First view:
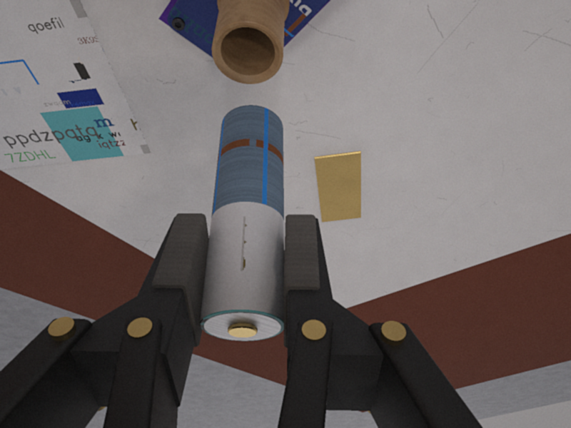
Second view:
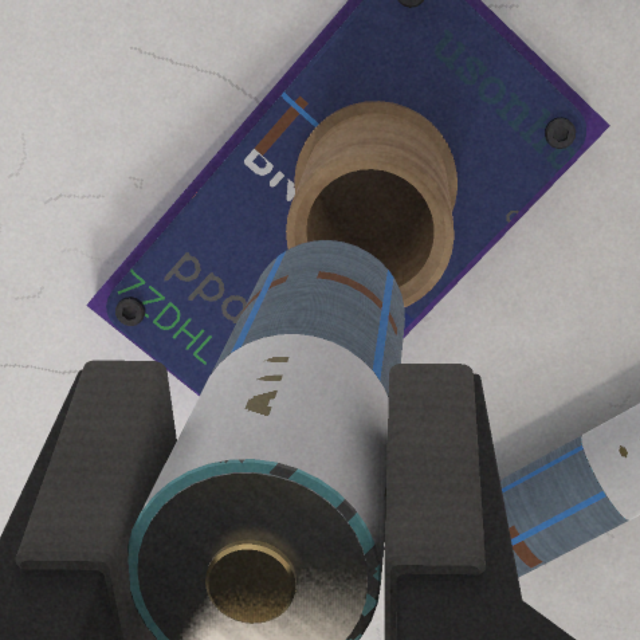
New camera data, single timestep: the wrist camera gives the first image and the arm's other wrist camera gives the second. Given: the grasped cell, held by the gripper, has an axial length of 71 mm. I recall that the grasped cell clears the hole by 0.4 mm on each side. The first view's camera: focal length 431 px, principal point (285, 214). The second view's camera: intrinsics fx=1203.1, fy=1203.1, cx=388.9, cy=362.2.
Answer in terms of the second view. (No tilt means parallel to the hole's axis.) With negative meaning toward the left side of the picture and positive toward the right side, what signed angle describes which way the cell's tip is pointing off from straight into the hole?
+2°

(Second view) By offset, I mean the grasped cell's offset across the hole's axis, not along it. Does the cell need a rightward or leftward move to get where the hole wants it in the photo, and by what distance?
Rightward, 4 mm
